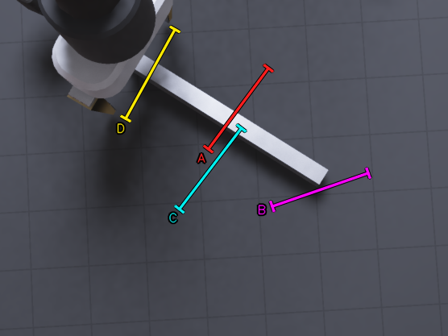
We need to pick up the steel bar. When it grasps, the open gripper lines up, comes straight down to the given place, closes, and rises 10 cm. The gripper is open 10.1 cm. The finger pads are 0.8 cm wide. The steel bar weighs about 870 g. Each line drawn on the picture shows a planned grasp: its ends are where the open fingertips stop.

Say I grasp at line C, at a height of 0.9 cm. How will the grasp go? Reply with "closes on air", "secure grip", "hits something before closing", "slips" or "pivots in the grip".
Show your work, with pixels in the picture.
Open fingertips: (179, 209) and (241, 128)
Way in: a finger hits the steel bar at (238, 121).
Answer: hits something before closing
